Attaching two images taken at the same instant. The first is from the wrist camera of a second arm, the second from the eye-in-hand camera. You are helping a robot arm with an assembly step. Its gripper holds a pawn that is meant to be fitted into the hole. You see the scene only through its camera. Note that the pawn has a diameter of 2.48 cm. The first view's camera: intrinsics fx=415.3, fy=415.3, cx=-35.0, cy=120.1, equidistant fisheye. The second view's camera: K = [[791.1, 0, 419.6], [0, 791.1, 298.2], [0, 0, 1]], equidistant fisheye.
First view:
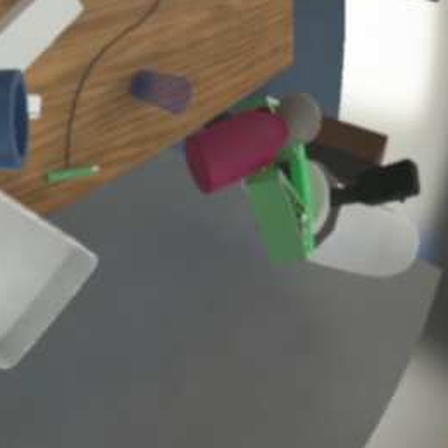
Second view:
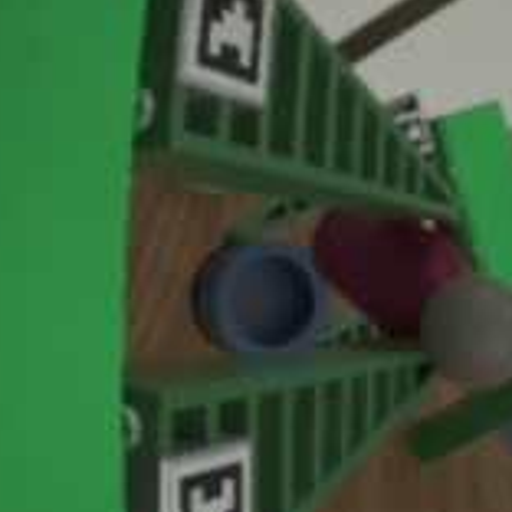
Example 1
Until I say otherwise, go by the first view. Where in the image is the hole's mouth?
(21, 119)
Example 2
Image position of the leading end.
(196, 166)
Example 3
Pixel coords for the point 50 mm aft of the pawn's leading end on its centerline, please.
(291, 121)
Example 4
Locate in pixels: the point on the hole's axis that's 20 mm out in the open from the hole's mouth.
(70, 118)
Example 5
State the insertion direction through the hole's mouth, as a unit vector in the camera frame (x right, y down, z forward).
[-0.95, 0.02, 0.31]
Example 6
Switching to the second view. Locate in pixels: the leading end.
(355, 240)
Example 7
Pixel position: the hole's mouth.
(273, 301)
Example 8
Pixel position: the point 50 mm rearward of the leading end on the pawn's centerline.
(468, 324)
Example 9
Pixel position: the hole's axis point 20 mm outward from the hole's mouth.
(298, 304)
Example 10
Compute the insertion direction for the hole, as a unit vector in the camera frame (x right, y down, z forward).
[-0.54, -0.04, 0.84]
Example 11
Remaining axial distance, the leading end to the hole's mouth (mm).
71 mm
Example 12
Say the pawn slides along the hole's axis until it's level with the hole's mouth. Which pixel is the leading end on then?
(253, 245)
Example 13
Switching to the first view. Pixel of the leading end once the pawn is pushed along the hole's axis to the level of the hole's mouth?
(22, 168)
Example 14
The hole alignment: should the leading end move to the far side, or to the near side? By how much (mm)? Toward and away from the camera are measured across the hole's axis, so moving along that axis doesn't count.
Near side, 1 mm
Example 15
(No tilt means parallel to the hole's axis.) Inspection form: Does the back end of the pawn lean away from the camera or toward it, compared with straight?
The back end leans 6° away from the camera.
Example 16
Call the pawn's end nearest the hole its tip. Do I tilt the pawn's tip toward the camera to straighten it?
No.
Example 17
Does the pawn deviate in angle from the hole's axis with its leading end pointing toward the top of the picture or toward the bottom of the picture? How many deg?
Down, 20 deg
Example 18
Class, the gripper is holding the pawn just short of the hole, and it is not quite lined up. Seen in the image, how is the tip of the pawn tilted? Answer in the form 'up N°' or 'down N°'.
down 20°
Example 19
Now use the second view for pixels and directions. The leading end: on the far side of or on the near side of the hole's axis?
Near side
